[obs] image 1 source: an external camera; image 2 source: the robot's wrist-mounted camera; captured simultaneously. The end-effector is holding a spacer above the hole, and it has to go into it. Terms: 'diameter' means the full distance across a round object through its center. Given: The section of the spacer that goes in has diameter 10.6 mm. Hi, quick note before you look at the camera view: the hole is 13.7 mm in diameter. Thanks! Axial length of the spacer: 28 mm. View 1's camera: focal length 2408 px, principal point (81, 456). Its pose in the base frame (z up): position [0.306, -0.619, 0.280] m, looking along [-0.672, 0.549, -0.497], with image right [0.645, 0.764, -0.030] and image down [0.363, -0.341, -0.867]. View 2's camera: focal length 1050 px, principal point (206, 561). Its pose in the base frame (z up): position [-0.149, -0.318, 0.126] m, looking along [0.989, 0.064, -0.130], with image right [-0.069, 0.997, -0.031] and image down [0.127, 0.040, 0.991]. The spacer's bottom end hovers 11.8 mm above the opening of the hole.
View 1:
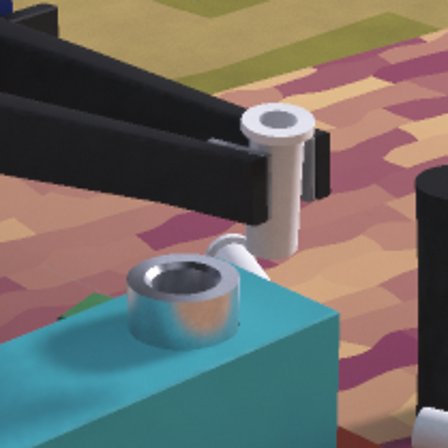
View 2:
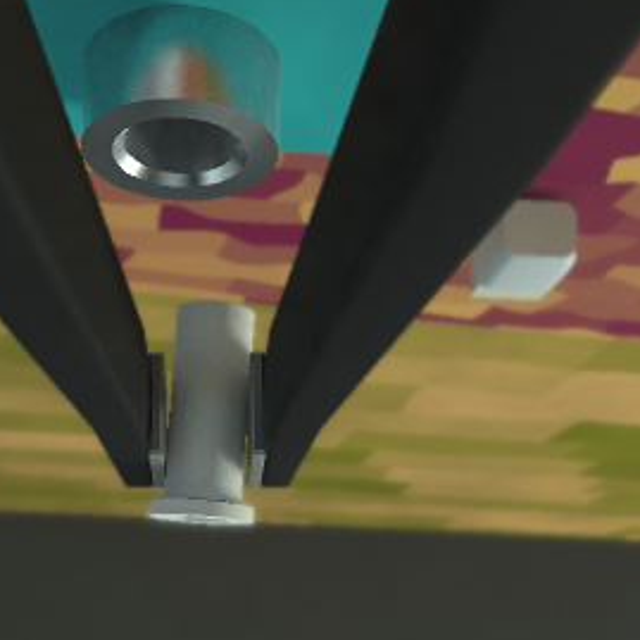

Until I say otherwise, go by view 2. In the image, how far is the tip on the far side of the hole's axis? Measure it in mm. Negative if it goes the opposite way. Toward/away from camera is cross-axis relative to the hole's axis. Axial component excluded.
+20.0
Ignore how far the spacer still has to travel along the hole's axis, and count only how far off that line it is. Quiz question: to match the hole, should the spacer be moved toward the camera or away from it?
Toward it
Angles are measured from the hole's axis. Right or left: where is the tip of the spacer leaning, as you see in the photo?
right
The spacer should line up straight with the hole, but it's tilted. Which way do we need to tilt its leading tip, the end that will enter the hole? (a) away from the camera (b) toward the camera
a
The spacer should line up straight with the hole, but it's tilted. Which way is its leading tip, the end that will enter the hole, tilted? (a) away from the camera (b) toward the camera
b
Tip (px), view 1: (271, 246)
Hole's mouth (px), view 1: (183, 277)
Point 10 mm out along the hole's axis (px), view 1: (182, 233)
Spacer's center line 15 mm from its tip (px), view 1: (274, 180)
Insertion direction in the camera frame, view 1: [0.03, 0.87, 0.50]
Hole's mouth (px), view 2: (179, 154)
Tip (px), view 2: (215, 312)
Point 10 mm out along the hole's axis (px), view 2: (176, 234)
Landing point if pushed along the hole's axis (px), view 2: (218, 230)
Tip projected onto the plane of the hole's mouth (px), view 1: (270, 298)
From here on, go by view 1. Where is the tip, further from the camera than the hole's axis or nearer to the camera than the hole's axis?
Nearer
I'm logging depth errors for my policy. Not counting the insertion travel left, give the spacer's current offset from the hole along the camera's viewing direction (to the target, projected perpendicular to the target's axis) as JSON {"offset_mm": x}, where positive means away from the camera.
{"offset_mm": -10.1}
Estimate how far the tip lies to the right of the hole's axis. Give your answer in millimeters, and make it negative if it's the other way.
+18.0
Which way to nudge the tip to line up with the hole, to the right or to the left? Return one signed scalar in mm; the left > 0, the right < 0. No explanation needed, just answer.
+18.0
